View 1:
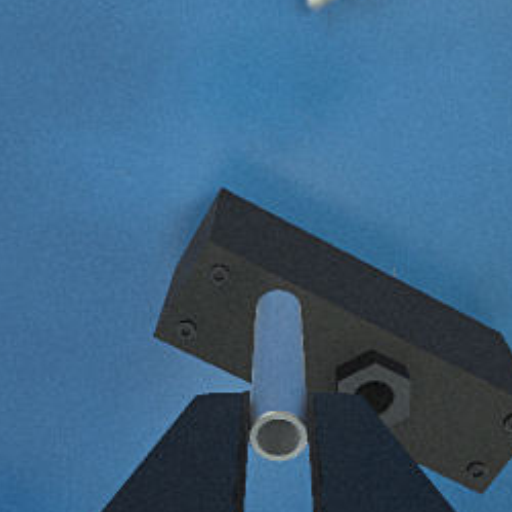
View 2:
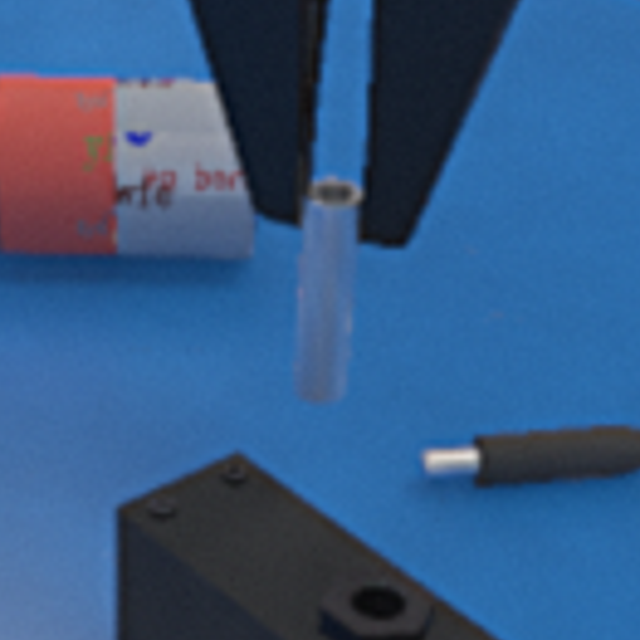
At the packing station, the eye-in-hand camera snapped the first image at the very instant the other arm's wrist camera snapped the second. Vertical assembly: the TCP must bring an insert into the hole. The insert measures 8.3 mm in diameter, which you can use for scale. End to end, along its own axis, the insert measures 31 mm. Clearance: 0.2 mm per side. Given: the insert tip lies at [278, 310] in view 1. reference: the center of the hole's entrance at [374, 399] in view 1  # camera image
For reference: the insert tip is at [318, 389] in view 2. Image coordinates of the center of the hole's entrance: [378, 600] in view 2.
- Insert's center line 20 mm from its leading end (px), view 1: [278, 384]
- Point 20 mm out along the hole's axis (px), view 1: [390, 475]
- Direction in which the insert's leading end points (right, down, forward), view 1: [0.00, -0.26, 0.97]
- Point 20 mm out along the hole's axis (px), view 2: [392, 484]
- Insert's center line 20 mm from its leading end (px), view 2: [328, 264]
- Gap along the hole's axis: 13 mm
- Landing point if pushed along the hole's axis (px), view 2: [312, 462]
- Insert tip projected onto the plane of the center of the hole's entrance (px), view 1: [278, 274]
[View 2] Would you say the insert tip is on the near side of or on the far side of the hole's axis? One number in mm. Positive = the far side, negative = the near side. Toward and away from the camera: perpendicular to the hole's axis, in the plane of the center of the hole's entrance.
34
